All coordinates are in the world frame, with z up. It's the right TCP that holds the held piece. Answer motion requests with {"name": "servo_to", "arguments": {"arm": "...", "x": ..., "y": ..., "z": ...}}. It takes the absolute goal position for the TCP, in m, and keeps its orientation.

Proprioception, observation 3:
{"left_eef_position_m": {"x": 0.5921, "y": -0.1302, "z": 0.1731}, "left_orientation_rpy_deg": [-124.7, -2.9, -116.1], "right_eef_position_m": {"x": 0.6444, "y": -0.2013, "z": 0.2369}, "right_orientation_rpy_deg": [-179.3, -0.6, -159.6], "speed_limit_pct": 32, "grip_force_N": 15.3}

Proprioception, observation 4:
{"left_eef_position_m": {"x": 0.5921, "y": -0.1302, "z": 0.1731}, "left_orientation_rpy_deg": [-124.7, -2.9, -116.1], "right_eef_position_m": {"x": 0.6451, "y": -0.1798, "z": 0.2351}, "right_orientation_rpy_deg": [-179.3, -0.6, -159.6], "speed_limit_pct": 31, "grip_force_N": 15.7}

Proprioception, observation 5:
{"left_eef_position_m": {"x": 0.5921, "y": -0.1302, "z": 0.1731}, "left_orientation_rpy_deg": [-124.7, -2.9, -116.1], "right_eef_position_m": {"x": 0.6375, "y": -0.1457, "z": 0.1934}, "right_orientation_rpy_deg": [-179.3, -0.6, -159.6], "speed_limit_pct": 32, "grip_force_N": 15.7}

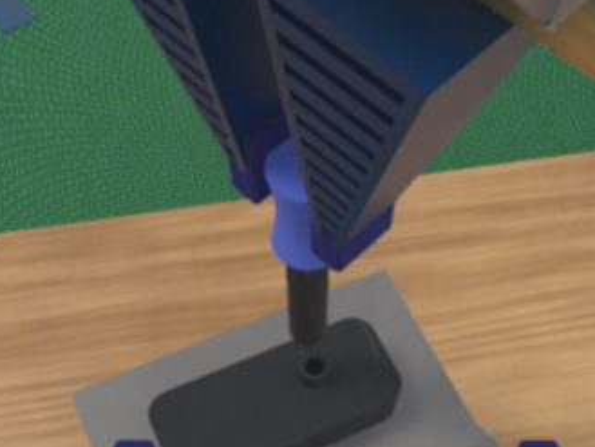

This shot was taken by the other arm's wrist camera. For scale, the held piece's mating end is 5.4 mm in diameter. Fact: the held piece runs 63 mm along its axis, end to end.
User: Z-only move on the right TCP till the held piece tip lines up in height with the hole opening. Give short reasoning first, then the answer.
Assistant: Now at {"x": 0.6375, "y": -0.1457, "z": 0.1934}
Move by {"x": 0.0000, "y": 0.0000, "z": -0.0088}
x: 0.6375 + 0.0000 = 0.6375
y: -0.1457 + 0.0000 = -0.1457
z: 0.1934 - 0.0088 = 0.1846
Final answer: {"name": "servo_to", "arguments": {"arm": "right", "x": 0.6375, "y": -0.1457, "z": 0.1846}}
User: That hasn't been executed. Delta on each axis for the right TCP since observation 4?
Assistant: {"x": -0.0076, "y": 0.0341, "z": -0.0417}
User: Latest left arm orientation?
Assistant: [-124.7, -2.9, -116.1]
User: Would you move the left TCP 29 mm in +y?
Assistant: {"name": "servo_to", "arguments": {"arm": "left", "x": 0.5921, "y": -0.1012, "z": 0.1731}}
